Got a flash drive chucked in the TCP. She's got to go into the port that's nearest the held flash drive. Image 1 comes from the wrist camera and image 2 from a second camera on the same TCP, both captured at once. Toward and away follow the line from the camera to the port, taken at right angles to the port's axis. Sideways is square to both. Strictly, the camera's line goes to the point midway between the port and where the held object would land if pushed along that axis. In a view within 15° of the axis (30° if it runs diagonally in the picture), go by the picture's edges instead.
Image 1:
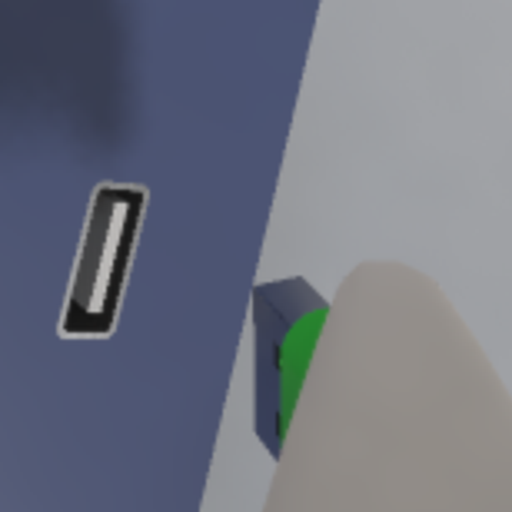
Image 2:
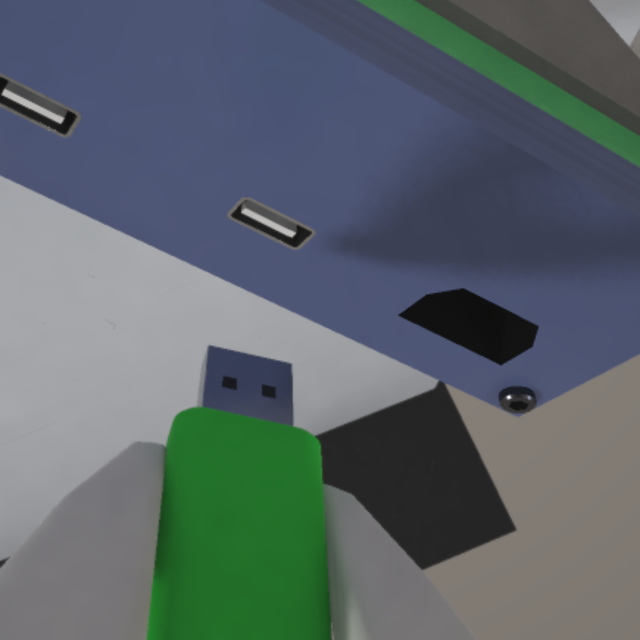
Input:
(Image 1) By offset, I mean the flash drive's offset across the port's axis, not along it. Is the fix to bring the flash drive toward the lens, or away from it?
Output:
Toward the lens, 4 mm.
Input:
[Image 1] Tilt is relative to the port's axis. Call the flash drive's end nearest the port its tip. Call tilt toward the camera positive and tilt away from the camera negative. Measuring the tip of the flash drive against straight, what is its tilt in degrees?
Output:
-9.2°
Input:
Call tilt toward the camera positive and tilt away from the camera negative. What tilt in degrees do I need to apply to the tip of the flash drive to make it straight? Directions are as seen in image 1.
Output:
+9.2°
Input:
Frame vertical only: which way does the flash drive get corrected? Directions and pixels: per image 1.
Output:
Toward the bottom
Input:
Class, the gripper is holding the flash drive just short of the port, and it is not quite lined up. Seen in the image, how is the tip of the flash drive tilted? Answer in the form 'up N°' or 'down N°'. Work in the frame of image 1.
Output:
up 6.9°
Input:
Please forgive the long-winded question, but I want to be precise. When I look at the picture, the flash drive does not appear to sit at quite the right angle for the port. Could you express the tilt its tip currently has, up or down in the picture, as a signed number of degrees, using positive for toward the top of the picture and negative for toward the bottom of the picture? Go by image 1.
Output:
+6.9°
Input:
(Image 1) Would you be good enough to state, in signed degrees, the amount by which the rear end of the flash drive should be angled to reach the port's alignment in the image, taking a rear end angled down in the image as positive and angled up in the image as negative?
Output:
-6.9°
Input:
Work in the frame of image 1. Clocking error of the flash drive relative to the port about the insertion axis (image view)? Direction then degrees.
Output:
CCW 17.3 deg
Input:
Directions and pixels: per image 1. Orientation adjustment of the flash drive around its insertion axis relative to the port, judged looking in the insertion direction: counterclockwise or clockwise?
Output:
clockwise
